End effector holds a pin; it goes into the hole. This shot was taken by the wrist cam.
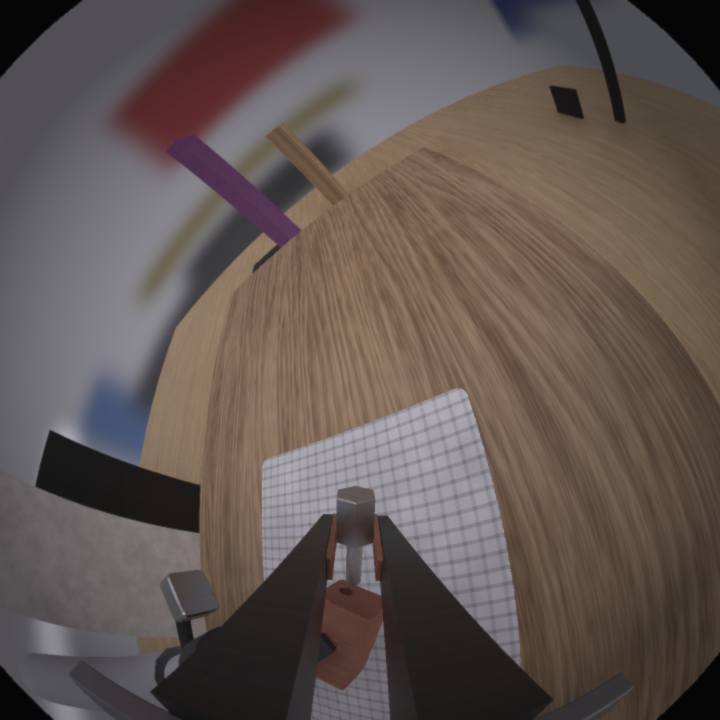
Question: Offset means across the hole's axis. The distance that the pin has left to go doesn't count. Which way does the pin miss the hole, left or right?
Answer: right
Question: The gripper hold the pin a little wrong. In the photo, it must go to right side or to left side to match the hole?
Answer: Left side
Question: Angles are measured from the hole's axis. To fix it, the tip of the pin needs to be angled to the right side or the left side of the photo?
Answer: It needs to be angled to the left side.
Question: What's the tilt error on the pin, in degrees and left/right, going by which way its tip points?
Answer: 10° right
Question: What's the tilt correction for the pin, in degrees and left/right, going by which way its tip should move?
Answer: 10° left
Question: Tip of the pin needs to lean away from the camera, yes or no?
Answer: No
